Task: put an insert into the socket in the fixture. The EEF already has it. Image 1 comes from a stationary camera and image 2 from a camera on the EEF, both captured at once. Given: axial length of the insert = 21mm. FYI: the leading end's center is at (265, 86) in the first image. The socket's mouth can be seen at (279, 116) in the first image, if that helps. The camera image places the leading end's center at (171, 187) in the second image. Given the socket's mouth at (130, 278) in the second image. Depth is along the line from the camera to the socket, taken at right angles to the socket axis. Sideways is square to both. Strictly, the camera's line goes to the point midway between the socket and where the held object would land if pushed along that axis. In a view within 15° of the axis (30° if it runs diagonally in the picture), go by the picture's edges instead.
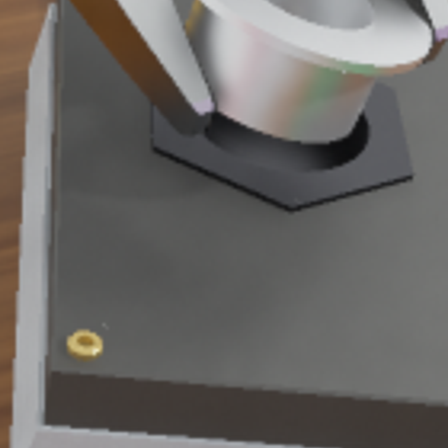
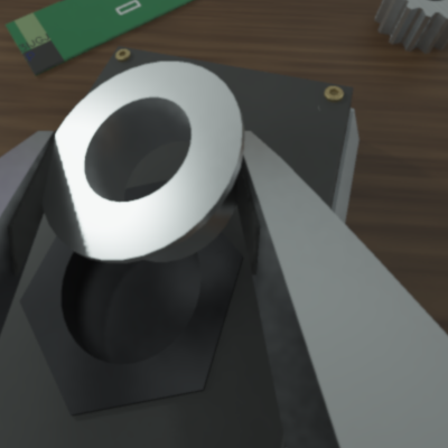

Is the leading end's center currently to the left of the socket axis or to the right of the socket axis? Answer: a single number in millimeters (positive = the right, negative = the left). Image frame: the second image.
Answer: +20.0

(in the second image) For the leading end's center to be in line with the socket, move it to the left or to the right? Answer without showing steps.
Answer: left

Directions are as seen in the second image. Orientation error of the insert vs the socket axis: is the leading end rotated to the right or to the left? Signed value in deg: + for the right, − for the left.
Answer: +10.1

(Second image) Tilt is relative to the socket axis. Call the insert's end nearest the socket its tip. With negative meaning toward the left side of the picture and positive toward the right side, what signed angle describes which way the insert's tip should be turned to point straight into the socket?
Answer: -10.1°

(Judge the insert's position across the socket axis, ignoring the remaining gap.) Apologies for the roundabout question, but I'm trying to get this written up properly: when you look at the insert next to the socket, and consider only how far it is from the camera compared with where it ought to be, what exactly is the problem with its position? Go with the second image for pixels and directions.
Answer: It's too far from the camera
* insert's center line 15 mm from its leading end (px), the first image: (295, 16)
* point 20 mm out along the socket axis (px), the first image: (298, 31)
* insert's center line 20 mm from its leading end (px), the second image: (136, 146)
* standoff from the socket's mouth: 19.0 mm
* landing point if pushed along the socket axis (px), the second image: (184, 219)
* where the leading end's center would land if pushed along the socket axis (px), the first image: (247, 168)

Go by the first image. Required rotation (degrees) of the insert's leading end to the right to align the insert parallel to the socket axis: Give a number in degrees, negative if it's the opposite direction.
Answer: +9.5

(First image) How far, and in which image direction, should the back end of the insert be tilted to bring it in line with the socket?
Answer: 9.5° to the left
